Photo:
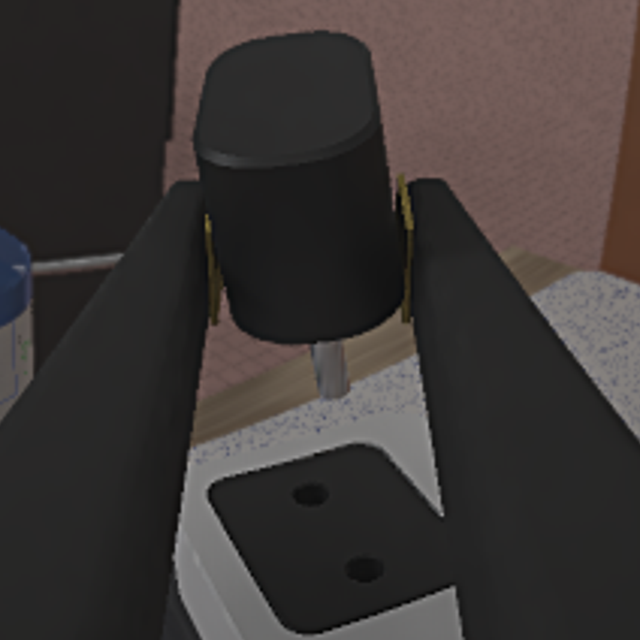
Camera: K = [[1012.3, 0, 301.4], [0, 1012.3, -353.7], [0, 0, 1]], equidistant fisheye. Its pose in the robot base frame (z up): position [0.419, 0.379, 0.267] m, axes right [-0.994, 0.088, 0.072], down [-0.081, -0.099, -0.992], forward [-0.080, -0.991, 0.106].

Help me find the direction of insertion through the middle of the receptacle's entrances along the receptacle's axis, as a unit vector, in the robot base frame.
[-0.11, -0.04, -0.99]
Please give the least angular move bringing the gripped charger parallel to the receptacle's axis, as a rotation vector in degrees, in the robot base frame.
[4, -7, 0]
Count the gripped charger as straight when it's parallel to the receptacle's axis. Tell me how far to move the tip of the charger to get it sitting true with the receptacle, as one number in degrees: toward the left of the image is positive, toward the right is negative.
6°
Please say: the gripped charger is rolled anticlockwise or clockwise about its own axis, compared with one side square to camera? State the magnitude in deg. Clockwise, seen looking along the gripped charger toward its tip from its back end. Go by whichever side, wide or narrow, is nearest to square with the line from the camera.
5° clockwise
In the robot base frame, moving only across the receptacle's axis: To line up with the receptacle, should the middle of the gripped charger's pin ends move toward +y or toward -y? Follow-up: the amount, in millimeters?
10.0 mm +y
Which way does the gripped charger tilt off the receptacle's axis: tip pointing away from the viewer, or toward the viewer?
Away
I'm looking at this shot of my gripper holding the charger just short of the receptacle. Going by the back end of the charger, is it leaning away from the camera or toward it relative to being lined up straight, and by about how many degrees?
Toward the camera, 4°
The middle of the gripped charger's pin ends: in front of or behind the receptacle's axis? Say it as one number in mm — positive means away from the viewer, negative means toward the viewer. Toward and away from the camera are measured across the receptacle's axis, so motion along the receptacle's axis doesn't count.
+10.0
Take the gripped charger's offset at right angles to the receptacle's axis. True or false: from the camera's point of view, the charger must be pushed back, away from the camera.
False
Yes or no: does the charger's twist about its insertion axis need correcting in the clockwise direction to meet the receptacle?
No
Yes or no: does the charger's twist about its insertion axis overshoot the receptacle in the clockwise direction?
Yes
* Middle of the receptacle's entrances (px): (337, 530)
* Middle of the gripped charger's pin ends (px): (333, 350)
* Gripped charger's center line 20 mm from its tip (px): (313, 244)
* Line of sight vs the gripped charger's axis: 50°
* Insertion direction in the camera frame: [0.03, 1.00, -0.06]
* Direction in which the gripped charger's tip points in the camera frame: [0.14, 0.99, 0.01]
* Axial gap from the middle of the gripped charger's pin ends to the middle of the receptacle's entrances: 29.5 mm
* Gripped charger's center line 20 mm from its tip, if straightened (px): (329, 237)
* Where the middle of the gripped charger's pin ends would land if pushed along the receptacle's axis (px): (337, 487)
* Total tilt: 8°
